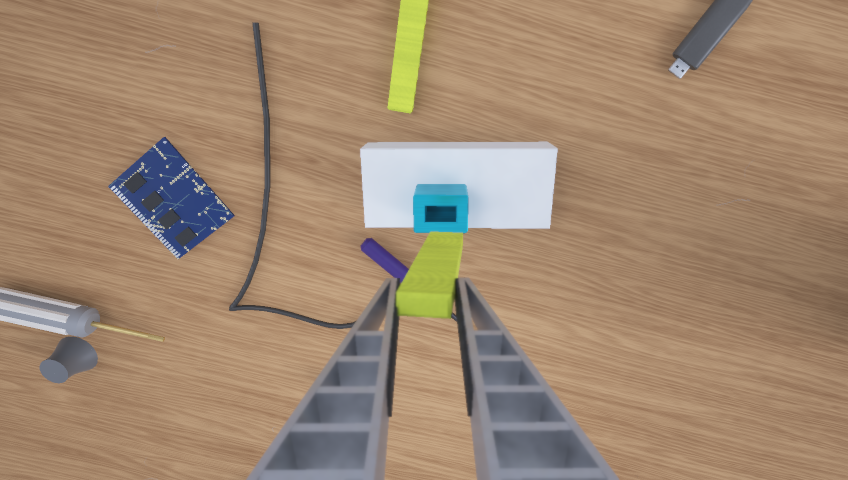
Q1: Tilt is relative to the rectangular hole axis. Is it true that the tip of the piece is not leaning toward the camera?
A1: Yes
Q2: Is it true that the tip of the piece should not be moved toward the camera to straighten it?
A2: No
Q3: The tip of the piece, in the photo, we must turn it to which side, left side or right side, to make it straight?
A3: left
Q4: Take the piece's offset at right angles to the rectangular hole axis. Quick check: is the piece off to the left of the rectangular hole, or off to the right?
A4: It's off to the right.
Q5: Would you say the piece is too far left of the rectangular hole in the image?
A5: No
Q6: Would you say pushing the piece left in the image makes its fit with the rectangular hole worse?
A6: No
